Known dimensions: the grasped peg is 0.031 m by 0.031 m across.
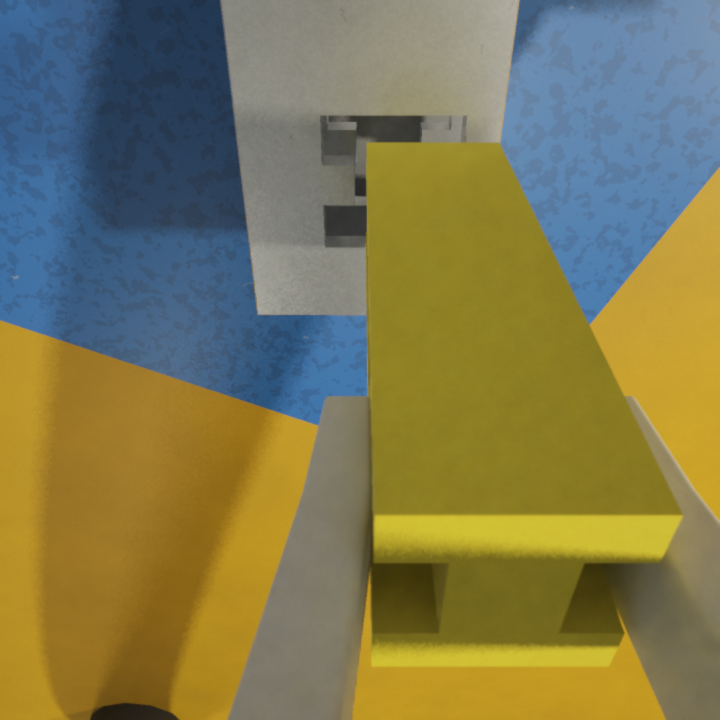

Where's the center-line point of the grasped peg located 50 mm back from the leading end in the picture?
(451, 319)
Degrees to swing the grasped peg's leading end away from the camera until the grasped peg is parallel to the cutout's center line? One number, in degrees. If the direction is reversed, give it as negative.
0
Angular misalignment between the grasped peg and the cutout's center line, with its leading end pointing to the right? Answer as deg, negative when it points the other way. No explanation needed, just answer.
-1
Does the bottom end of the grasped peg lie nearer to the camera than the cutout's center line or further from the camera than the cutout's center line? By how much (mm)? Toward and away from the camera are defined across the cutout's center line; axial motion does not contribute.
further, 3 mm
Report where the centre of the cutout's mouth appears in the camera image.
(391, 185)
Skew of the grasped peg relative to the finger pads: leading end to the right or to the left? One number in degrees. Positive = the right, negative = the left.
0
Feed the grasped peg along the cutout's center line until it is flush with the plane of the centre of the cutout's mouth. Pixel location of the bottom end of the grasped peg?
(426, 193)
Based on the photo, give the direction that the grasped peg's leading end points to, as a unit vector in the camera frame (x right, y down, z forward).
[0.00, -0.62, 0.79]
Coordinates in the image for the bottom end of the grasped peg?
(428, 204)
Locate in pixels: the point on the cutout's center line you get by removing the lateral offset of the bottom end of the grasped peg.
(392, 197)
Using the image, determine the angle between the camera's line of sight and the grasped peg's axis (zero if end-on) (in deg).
25°
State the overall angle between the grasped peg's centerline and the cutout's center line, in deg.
1°
